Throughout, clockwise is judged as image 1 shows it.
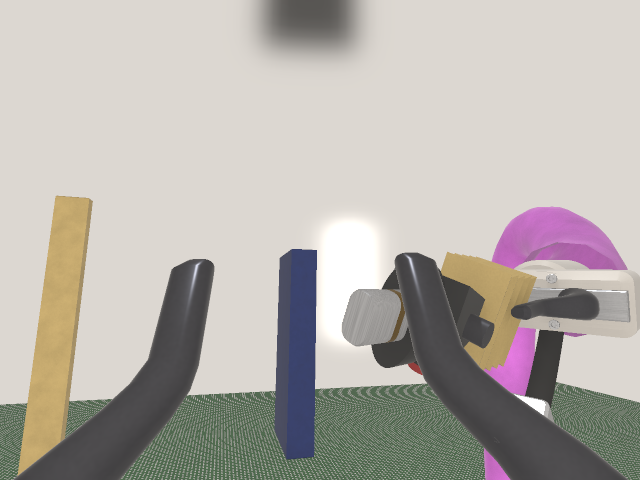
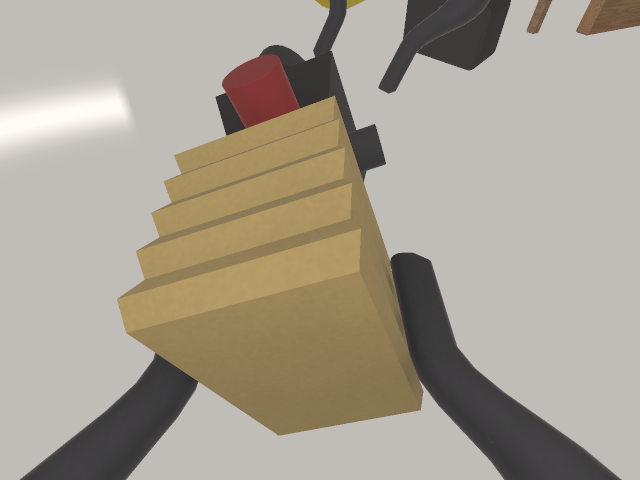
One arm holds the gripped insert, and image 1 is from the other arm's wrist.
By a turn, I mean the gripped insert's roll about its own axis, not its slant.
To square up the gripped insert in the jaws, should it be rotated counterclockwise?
Yes
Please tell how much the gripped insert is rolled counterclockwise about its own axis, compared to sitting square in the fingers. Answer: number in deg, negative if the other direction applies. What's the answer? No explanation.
-20
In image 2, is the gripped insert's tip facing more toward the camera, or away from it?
Away
